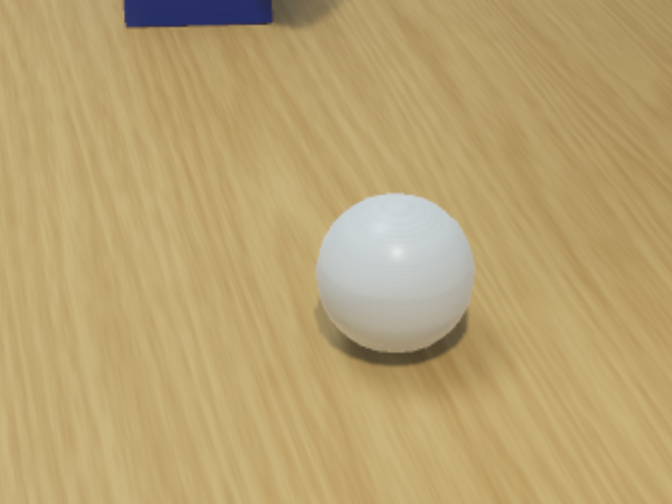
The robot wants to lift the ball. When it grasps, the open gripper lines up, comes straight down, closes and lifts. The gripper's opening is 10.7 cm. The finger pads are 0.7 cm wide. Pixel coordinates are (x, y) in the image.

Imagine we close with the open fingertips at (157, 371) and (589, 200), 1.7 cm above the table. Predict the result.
It's held firmly, and lifts cleanly.
